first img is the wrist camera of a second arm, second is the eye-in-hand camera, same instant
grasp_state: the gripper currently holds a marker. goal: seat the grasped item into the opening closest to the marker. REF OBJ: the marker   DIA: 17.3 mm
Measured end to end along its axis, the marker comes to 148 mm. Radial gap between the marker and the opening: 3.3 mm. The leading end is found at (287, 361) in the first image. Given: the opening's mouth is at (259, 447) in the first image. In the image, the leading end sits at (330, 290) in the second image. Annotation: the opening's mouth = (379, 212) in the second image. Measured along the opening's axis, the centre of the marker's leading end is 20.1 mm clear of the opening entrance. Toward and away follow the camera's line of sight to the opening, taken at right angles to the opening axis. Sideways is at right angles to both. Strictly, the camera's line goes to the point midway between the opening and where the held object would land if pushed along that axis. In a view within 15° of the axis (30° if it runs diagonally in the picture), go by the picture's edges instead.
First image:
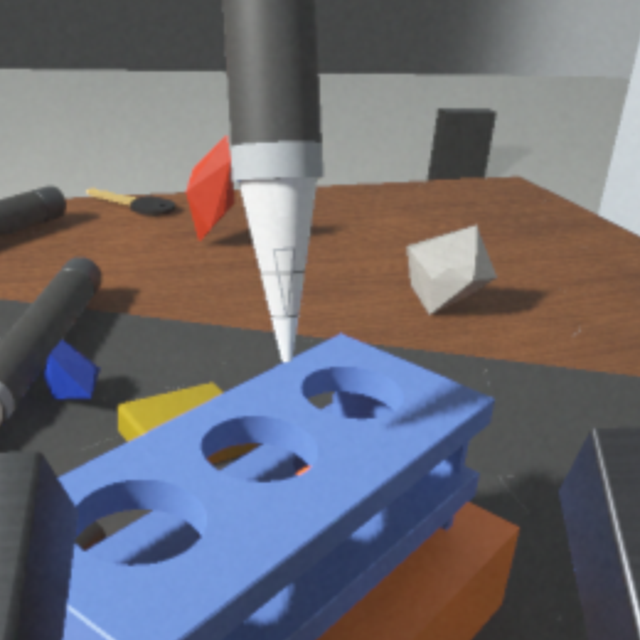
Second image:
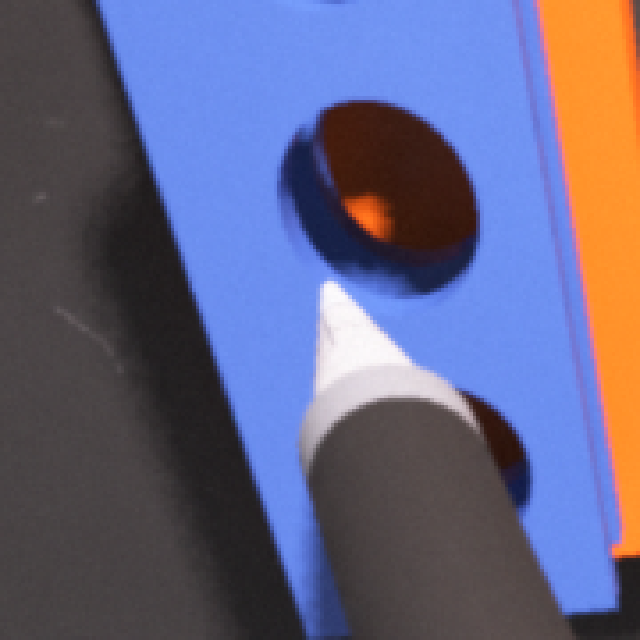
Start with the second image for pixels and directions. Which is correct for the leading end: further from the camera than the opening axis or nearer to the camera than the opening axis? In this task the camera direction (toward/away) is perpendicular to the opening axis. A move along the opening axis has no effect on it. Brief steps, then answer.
The second image: leading end at (330, 290), opening at (379, 212)
The first image: leading end at (287, 361), opening at (259, 447)
Let g be the gap along the axis, d the offset away from the second image's camera, and s the offset to the right in the second image
s ≈ -0.3 mm
In the second image it looks 10.0 mm out along the axis: 0.3 g + 0.95 d = 10.0
In the first image it looks 16.8 mm out along the axis: 0.83 g + 0.06 d + 0.55 s = 16.8
Solving: g = 20.1 mm, d = 4.2 mm
Final answer: Further

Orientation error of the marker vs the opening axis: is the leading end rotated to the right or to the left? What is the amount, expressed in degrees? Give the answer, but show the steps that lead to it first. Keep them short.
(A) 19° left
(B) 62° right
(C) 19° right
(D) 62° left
Leading end at (330, 290)
50 mm back along its center line: (421, 532)
If it were straight, that would be at (220, 474)
The difference has a component of 202.9 px to the right
At about 12.3 px/mm, that's 202.9 / 12.3 = 16.5 mm
Its tail end leans asin(16.5 / 50) = 19° that way, so its leading end points to the left
Final answer: A
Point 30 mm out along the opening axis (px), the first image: (270, 314)
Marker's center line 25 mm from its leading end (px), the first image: (281, 232)
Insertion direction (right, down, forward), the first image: [-0.10, 0.90, 0.43]
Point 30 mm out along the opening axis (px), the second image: (333, 290)
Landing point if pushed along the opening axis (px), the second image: (361, 239)
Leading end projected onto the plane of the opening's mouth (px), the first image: (279, 447)
